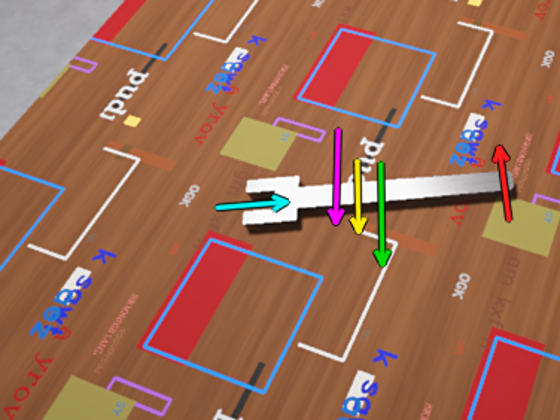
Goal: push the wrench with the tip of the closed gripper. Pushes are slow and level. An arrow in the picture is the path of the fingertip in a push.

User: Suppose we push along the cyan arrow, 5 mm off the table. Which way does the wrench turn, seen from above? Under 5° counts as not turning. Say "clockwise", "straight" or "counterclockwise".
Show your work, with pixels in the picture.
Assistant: The push goes from (217, 207) to (286, 201).
In the picture, it goes mostly right.
The center of mass is at (369, 195).
The push's line passes through the center of mass.
Pushing right, through the center of mass, slides it with almost no turn.
Answer: straight
